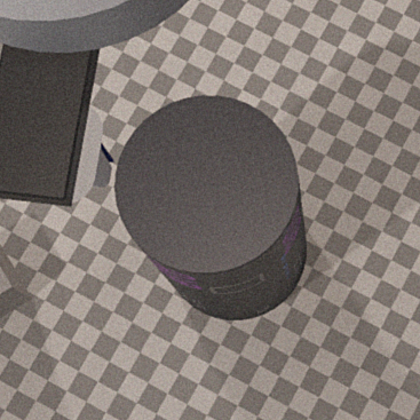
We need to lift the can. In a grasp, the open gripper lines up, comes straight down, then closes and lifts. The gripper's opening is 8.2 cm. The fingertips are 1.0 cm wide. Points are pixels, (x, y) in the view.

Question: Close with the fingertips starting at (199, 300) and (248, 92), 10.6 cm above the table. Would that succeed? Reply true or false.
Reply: true
